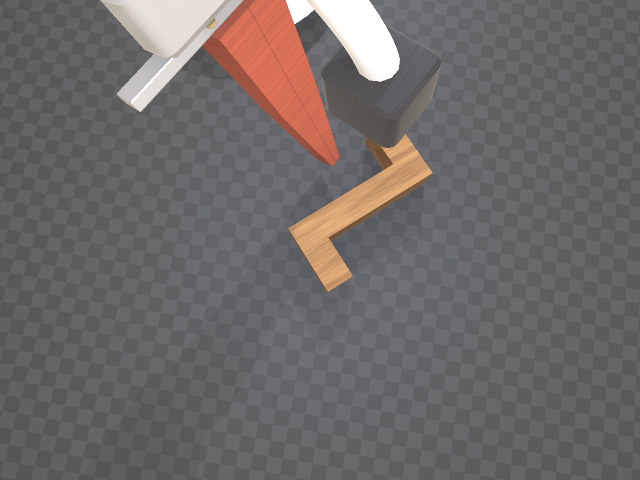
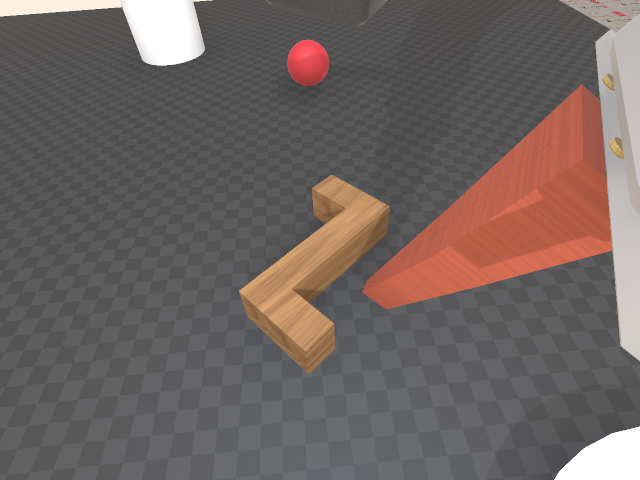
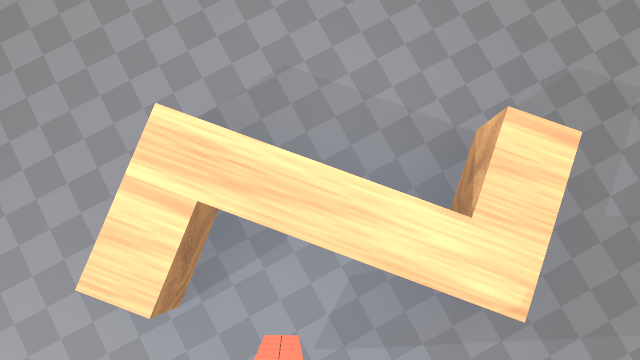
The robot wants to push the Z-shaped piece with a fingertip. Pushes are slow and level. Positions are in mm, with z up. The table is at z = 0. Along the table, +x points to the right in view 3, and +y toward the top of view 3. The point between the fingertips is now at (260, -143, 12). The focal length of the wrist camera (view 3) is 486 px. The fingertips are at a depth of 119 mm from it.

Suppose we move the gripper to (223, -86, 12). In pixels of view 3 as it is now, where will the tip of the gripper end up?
(144, 131)

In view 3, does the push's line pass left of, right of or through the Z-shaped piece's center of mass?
Left of it

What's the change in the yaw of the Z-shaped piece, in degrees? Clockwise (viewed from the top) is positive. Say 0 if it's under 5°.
22

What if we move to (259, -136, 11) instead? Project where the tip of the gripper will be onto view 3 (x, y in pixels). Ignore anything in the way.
(280, 326)

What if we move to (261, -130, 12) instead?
(286, 302)
